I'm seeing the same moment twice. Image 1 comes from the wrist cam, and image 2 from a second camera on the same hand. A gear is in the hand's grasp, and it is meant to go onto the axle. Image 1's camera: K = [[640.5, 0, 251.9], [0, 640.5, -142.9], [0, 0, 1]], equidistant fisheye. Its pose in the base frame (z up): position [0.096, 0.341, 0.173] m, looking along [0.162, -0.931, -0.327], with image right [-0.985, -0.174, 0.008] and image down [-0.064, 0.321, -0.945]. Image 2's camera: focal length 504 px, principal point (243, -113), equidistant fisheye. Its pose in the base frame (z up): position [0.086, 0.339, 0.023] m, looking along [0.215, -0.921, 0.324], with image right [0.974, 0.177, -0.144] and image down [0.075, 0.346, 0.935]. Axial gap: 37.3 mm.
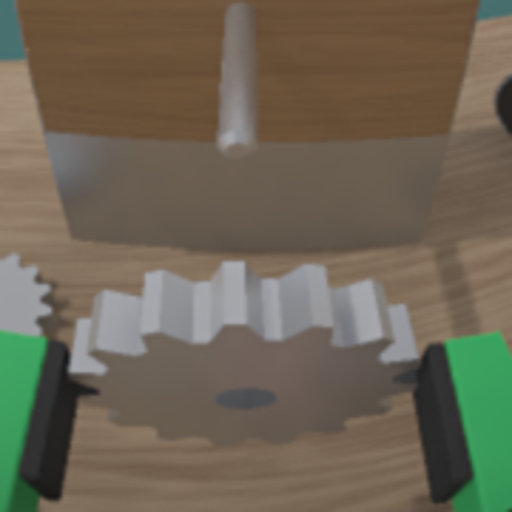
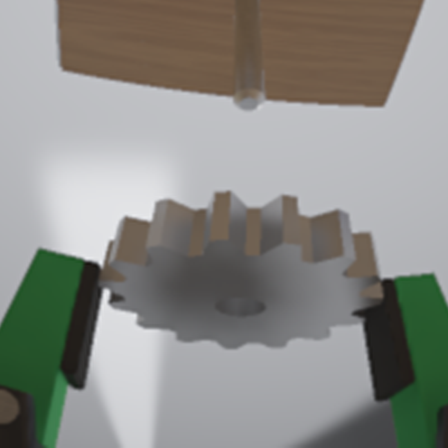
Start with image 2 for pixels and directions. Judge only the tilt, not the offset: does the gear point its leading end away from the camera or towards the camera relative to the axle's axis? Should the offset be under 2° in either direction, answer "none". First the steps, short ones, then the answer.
If it were straight, the gear would be seen about 62° from end-on
It's seen about 61° from end-on
Its rear end leans 62 - 61 = 1° towards the camera, so its leading end points away from the camera
So: none
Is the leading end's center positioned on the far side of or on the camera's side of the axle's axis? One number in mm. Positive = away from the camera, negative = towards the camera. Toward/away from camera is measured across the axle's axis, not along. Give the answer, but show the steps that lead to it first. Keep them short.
Image 2: leading end at (242, 265), axle at (249, 104)
Image 1: leading end at (244, 346), axle at (237, 151)
Let g be the gap along the axis, d the offset away from image 2's camera, and s the offset to the right in image 2
s ≈ -1.5 mm
In image 2 it looks 26.3 mm out along the axis: 0.69 g + 0.72 d + 0.01 s = 26.3
In image 1 it looks 25.9 mm out along the axis: 0.71 g - 0.69 d + 0.12 s = 25.9
Solving: g = 37.4 mm, d = 0.7 mm
So: +0.7
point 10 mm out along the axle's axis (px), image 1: (236, 195)
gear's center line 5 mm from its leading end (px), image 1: (245, 380)
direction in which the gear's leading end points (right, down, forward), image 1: [-0.04, -0.34, 0.94]
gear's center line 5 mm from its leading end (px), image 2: (241, 292)
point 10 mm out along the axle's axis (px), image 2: (249, 139)
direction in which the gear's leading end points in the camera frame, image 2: [0.03, -0.31, 0.95]
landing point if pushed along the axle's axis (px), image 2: (242, 107)
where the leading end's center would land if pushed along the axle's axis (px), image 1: (245, 147)
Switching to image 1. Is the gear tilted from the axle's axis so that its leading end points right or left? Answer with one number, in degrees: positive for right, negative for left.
-2
